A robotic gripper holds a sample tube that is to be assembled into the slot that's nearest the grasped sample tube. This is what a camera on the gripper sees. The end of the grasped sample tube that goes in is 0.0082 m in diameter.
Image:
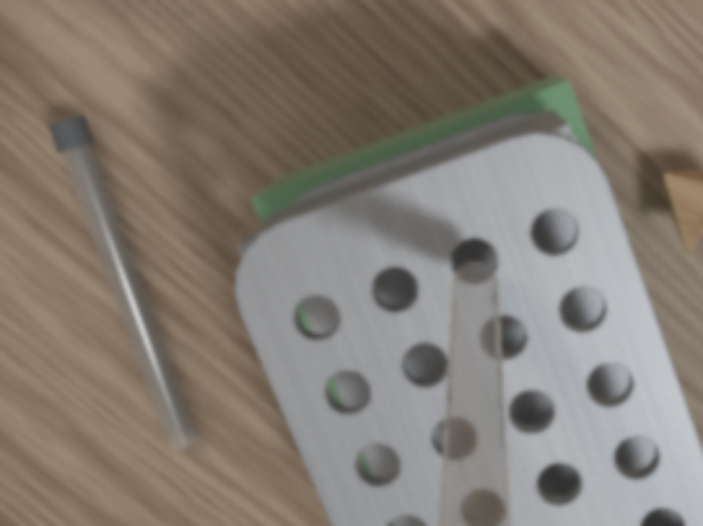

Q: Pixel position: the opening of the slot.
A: (474, 261)
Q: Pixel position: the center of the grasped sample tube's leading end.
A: (475, 280)
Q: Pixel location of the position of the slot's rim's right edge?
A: (497, 261)
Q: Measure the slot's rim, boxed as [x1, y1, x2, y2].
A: [451, 238, 497, 283]
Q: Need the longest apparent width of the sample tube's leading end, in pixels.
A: 40 px
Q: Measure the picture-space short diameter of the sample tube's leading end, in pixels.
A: 37 px
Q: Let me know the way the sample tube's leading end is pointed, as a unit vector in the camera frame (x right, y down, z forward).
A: [0.00, -0.31, 0.95]
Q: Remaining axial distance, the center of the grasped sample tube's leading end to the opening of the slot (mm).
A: Can't tell exactly when looking along the axis: about 0 to 17 mm. A side view would help.
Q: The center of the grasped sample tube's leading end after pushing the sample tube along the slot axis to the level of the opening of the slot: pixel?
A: (475, 264)
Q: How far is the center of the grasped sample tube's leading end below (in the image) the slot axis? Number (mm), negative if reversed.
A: +1
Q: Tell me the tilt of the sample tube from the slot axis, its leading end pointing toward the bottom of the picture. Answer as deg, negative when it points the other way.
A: -8
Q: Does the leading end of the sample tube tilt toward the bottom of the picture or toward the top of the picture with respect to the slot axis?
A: up
